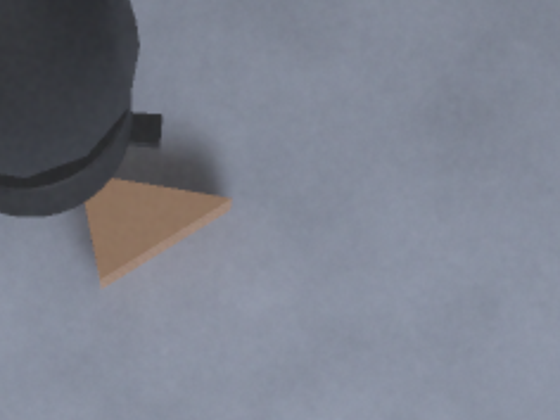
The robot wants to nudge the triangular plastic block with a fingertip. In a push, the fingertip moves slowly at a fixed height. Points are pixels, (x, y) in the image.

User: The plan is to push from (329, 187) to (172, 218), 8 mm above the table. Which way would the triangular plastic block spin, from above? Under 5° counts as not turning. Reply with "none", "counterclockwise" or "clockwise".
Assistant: none
